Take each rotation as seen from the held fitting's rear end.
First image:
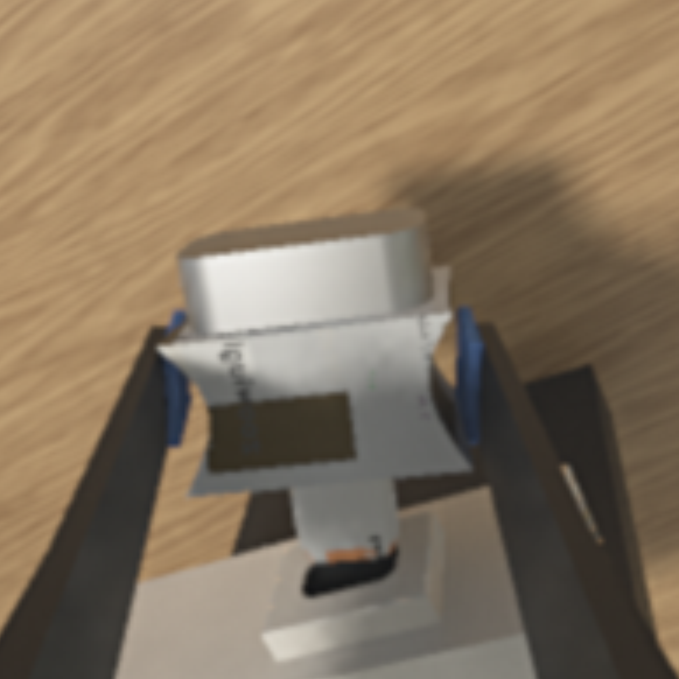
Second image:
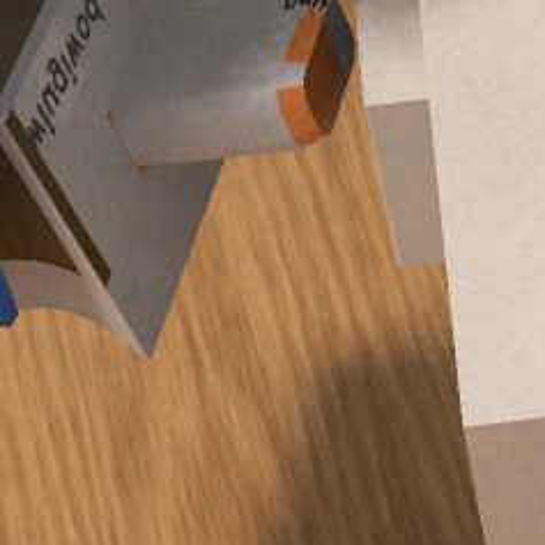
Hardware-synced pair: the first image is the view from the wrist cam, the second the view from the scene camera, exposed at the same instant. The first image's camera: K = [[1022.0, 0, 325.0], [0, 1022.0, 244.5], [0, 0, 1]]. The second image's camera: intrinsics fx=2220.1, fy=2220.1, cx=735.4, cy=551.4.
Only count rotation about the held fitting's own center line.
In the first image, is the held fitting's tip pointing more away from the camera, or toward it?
away

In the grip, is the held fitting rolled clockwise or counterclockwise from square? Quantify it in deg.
6° clockwise
